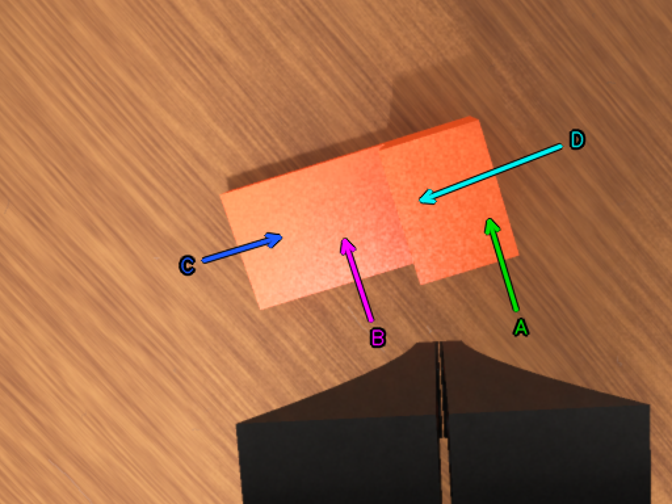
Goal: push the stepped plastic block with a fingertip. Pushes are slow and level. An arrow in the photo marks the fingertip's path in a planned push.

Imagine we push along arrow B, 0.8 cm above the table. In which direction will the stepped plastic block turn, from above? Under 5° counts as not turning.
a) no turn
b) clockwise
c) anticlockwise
b
